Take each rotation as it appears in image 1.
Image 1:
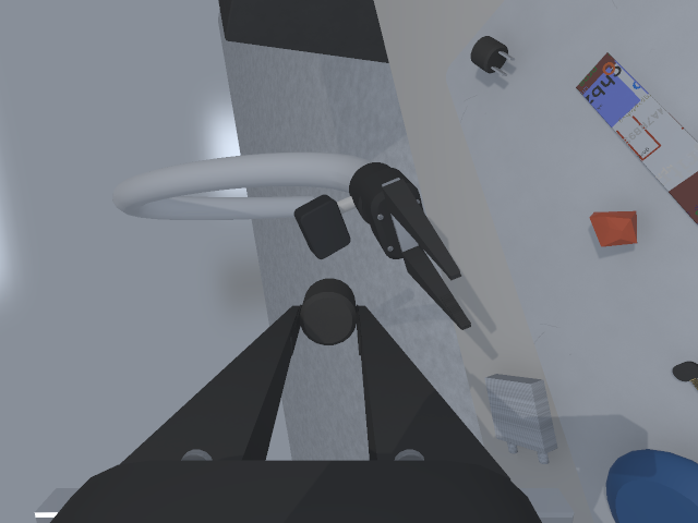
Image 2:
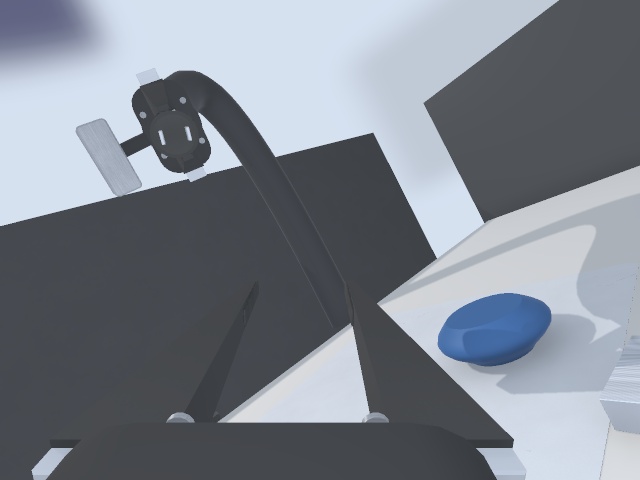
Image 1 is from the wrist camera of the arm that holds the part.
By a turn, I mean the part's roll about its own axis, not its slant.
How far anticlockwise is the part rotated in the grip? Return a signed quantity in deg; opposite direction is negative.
+12
